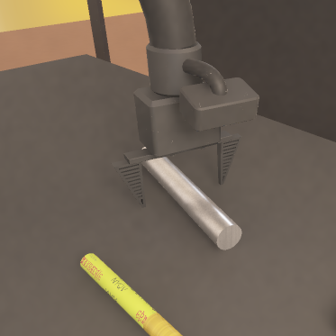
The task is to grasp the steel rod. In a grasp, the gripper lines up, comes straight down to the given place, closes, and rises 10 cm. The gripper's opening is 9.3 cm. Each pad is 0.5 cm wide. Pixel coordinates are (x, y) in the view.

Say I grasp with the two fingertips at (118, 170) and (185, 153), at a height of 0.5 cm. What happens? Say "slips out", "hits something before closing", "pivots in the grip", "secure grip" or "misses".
pivots in the grip
